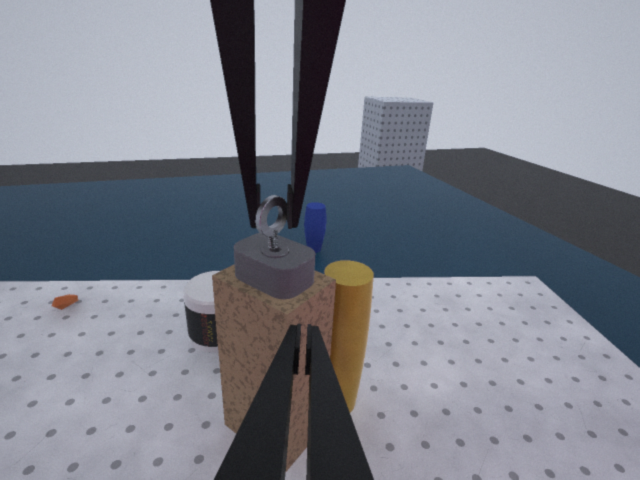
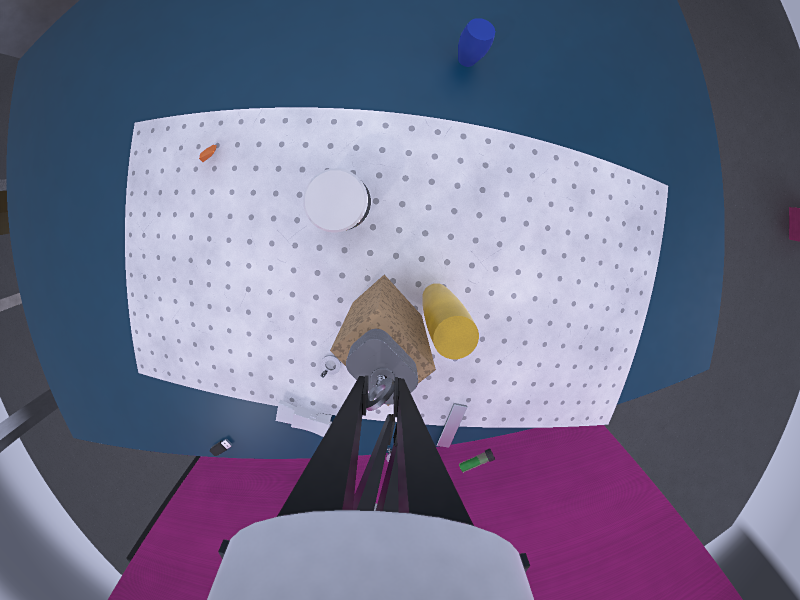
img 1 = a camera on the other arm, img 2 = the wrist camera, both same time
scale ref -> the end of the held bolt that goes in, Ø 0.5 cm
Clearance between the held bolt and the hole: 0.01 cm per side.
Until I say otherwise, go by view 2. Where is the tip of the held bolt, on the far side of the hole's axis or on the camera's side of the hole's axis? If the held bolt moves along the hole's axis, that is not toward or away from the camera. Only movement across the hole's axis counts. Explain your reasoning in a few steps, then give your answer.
View 2: leading end at (380, 378), hole at (382, 379)
View 1: leading end at (273, 246), hole at (275, 249)
Let g be the gap along the axis, d the offset away from view 2's camera, and s the offset to the right in view 2
s ≈ -1.2 mm
In view 2 it looks -0.7 mm out along the axis: 0.47 g + 0.88 d + 0.01 s = -0.7
In view 1 it looks 1.5 mm out along the axis: 0.89 g - 0.46 d + 0.01 s = 1.5
Solving: g = 1.0 mm, d = -1.3 mm
Answer: camera's side
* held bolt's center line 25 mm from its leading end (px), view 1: (272, 204)
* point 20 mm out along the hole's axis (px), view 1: (275, 215)
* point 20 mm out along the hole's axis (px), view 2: (381, 396)
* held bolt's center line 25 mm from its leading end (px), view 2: (378, 400)
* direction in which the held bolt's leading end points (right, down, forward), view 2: [0.00, -0.27, 0.96]
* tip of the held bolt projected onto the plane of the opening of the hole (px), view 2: (380, 377)
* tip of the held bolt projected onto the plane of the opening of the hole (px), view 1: (273, 248)

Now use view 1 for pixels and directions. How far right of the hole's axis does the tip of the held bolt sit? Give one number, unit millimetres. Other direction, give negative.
-1.2
